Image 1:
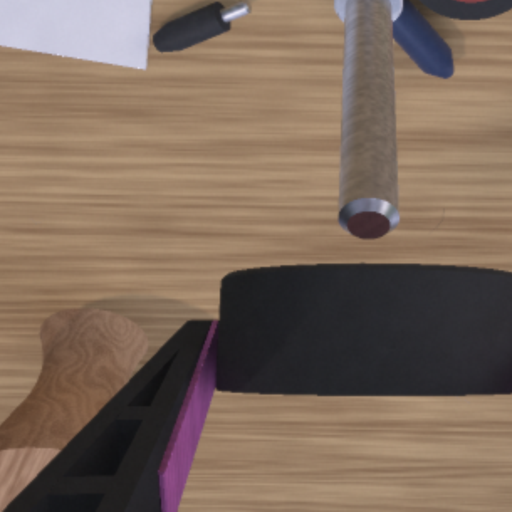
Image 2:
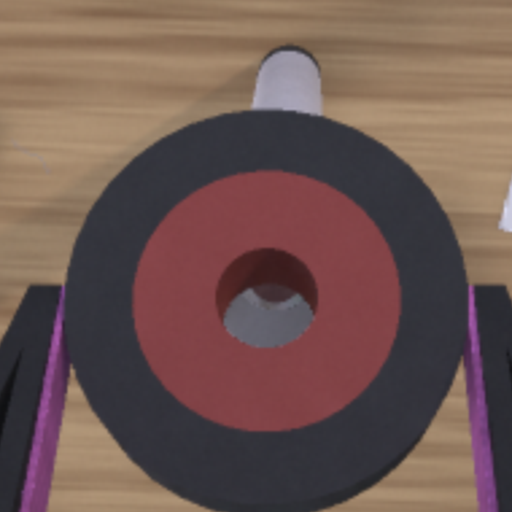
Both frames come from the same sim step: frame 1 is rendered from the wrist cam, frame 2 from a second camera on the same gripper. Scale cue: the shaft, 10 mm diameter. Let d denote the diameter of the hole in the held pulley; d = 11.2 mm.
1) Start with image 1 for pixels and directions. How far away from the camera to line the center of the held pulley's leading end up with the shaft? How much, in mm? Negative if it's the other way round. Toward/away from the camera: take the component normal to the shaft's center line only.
3

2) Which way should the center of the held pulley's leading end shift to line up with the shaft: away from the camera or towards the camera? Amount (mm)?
away, 3 mm

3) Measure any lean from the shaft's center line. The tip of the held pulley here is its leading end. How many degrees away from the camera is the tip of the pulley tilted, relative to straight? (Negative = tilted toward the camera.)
-32°

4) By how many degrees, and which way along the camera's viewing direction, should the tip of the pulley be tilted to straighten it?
32° away from the camera
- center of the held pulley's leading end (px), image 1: [372, 277]
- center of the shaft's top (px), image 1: [368, 225]
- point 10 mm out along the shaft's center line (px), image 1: [368, 276]
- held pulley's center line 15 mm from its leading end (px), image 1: [372, 384]
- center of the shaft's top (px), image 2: [275, 276]
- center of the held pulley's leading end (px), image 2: [269, 329]
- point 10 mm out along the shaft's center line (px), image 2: [274, 300]
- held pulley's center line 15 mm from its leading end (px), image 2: [267, 298]
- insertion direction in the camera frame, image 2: [-0.01, -0.22, 0.98]
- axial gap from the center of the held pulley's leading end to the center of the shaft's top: 12 mm
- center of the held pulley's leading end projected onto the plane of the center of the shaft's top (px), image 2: [271, 297]
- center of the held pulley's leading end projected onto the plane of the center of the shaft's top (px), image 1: [372, 213]

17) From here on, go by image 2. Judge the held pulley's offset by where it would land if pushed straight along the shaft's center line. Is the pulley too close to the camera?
No.

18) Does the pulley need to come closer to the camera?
Yes.
